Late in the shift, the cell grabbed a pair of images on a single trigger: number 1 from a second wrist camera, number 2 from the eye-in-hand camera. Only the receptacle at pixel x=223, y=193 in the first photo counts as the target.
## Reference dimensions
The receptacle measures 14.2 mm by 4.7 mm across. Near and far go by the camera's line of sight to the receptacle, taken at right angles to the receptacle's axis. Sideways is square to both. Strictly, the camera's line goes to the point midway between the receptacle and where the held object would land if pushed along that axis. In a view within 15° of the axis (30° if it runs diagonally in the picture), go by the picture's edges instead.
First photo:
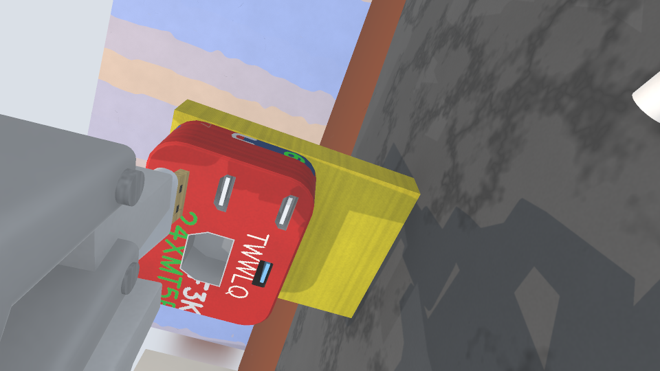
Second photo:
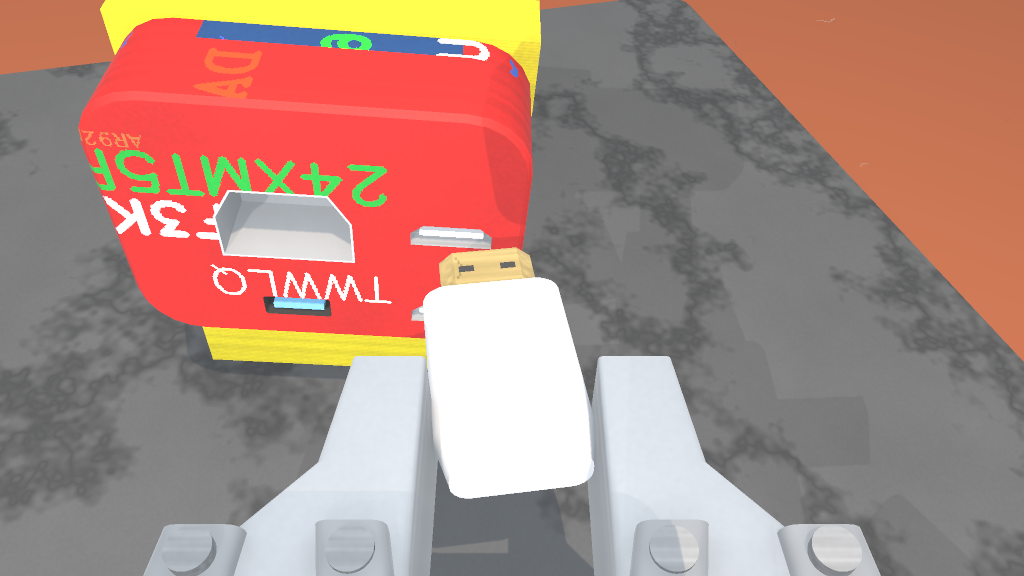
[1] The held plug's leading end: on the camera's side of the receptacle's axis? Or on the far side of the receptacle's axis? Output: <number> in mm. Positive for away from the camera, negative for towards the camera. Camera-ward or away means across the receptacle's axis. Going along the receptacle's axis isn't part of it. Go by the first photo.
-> -3

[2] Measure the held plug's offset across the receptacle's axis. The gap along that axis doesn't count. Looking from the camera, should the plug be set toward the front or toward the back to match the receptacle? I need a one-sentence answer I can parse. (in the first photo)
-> It should be set toward the back.

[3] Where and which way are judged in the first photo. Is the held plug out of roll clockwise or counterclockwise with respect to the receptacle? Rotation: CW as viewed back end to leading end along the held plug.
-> counterclockwise

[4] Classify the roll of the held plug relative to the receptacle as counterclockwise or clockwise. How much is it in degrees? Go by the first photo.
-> counterclockwise, 5 degrees

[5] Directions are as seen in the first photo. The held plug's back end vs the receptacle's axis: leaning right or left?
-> left

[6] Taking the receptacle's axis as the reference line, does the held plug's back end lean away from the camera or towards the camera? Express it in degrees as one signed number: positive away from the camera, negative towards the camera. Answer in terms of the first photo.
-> -5

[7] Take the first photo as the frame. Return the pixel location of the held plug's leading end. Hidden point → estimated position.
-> (178, 191)

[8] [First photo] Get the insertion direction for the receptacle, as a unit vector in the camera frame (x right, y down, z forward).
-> [0.00, -0.47, 0.88]

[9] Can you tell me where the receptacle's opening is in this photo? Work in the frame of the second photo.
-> (451, 237)

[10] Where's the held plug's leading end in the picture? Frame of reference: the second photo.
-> (484, 260)

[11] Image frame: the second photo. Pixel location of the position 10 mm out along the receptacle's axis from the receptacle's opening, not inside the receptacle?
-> (448, 279)

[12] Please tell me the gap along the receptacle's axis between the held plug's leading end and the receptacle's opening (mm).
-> 15 mm

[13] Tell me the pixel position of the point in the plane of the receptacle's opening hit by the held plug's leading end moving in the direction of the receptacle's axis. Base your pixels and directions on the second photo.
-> (486, 194)

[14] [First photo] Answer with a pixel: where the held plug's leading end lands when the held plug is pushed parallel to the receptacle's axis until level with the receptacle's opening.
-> (195, 168)

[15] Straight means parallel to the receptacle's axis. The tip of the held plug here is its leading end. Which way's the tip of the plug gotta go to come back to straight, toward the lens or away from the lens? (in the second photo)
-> Toward

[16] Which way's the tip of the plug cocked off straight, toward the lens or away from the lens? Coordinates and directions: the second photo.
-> Away
